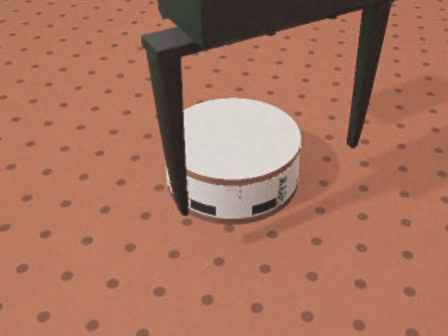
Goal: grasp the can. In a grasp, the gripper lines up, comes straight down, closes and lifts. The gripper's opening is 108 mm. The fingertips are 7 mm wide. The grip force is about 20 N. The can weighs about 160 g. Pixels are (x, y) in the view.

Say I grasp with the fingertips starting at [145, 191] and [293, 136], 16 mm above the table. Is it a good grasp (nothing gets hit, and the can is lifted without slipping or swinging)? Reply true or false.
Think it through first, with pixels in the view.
Way in: clear.
The fingers overlap it by 19 mm from their tips.
Width at the pads: 84 mm
Once gripped, the pads press on it head-on.
Weight: about 160 g
Center of mass: [232, 156], 0 mm horizontally from the middle of where it's gripped
The pads can hold that.
Answer: true
